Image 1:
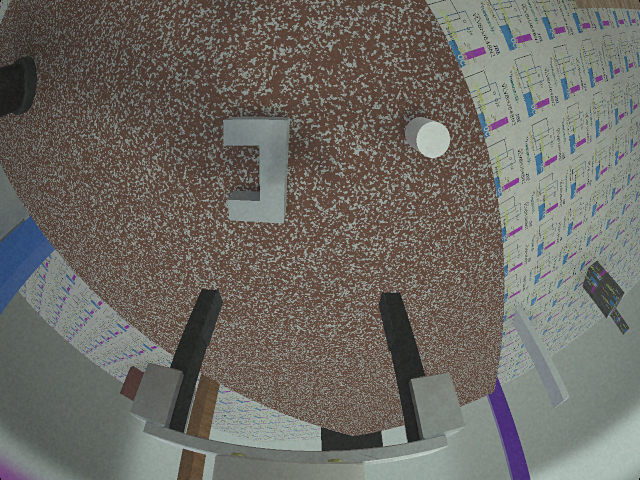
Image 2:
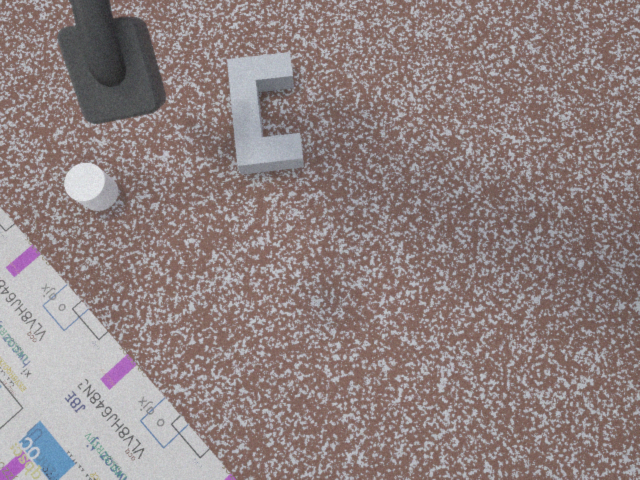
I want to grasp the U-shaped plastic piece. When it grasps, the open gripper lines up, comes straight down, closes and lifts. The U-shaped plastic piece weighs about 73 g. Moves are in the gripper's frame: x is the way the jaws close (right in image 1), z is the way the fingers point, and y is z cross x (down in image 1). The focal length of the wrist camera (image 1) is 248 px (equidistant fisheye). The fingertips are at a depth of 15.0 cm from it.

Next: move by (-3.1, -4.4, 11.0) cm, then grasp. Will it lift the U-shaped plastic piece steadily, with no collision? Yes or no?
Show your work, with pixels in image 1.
Open fingertips: (218, 173) and (327, 171)
Their height above the table: 1.4 cm
Way in: clear.
The fingers overlap it by 0.8 cm from their tips.
Width at the pads: 2.2 cm
Once gripped, the pads press on it head-on.
Weight: about 73 g
Center of mass: (262, 170), 1.1 cm horizontally from the middle of where it's gripped
The pads can hold that.
Answer: Yes
